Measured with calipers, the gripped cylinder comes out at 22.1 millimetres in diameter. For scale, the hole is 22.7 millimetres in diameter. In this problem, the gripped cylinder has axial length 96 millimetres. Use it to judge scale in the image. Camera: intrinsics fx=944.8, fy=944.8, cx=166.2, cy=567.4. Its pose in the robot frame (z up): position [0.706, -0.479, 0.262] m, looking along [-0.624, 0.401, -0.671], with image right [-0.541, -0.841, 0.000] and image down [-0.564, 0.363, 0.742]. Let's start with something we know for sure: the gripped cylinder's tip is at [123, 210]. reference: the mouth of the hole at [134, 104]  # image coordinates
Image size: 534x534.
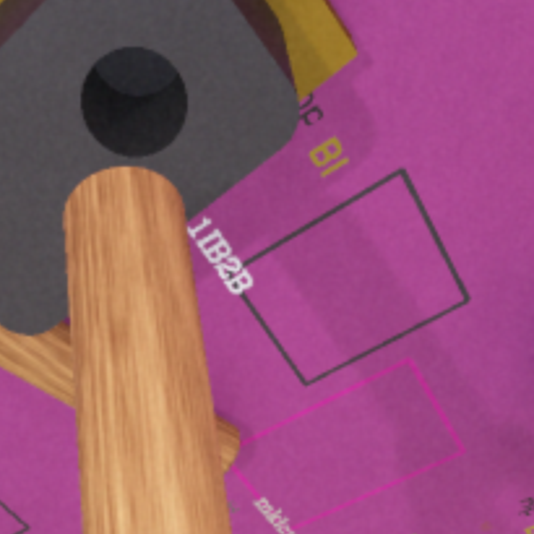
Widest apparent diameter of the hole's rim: 111 px
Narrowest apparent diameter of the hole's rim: 106 px
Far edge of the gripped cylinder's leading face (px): [120, 248]
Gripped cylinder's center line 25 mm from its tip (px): [134, 311]
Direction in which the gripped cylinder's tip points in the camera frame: [-0.09, -0.88, 0.47]
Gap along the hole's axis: 4.2 cm
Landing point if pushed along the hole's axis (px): [129, 114]

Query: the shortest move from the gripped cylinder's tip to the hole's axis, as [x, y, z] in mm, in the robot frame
[1.3, -2.1, 0.0]

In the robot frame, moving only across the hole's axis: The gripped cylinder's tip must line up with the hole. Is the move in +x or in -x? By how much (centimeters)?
+x, 0.1 cm

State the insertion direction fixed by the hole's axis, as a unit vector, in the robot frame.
[0.00, 0.00, -1.00]

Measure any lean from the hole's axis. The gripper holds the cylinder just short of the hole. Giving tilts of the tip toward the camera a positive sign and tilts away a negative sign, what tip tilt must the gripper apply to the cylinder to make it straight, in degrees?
-13°

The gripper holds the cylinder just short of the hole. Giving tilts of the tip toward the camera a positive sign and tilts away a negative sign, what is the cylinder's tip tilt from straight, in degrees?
+13°

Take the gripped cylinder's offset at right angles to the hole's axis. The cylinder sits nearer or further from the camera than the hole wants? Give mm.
Further, 2 mm.

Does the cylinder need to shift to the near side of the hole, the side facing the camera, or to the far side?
near
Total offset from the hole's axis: 0.2 cm
